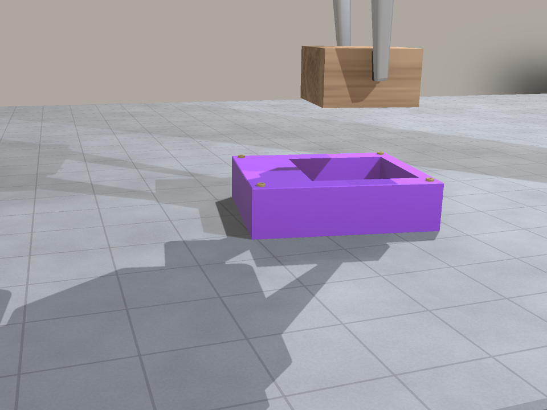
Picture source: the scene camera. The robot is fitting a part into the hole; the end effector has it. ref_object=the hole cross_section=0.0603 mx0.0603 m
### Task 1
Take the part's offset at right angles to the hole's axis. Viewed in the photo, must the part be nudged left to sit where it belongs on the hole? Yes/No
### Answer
Yes
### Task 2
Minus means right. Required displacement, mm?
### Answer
2 mm
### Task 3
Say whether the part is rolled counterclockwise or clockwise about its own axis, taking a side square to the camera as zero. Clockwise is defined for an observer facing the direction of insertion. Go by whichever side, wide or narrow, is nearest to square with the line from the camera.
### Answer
Counterclockwise
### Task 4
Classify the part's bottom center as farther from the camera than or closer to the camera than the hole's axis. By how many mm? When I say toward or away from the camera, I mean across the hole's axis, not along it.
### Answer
Hard to tell from this view: somewhere between 3 mm closer and 9 mm farther. A closer look or another angle would help.
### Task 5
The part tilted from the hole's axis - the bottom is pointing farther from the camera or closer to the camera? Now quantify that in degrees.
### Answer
0°
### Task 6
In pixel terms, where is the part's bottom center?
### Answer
(356, 102)
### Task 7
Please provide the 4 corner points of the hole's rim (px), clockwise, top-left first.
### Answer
(288, 158), (380, 156), (419, 177), (311, 181)
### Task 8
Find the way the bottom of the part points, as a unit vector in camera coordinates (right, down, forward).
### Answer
[-0.01, 0.96, 0.28]
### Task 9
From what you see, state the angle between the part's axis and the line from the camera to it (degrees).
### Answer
84
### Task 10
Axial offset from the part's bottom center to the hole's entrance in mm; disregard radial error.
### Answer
38 mm
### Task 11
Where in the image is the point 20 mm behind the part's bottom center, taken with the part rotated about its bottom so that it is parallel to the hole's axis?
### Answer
(357, 65)
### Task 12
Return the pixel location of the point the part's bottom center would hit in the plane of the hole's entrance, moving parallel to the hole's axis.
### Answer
(352, 168)
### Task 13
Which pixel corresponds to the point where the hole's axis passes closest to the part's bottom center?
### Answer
(352, 101)
